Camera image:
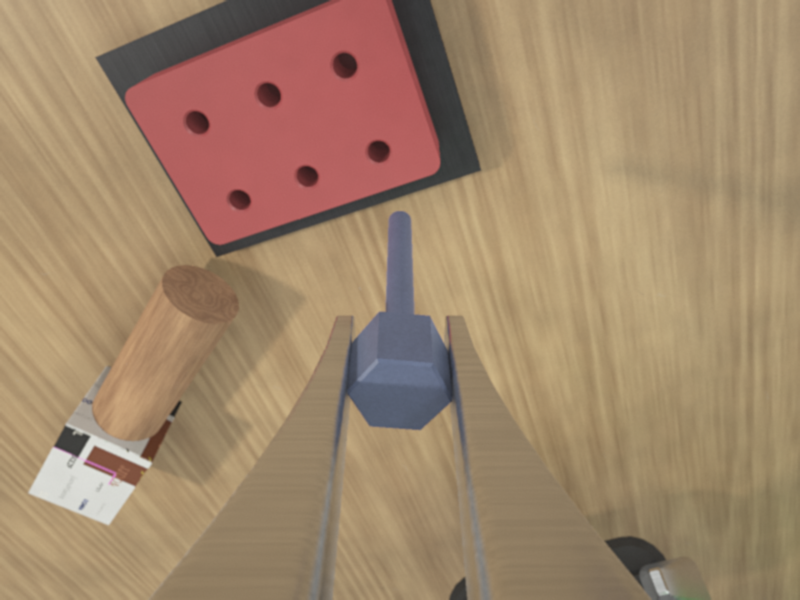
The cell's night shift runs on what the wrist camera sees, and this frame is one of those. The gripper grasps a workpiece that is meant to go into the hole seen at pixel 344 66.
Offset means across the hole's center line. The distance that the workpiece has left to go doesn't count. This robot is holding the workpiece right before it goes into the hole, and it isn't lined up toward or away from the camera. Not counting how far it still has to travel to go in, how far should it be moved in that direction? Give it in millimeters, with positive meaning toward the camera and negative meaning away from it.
+24 mm
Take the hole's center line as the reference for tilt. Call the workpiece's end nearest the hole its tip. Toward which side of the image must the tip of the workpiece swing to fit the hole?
Right
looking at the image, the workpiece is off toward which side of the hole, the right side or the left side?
the right side
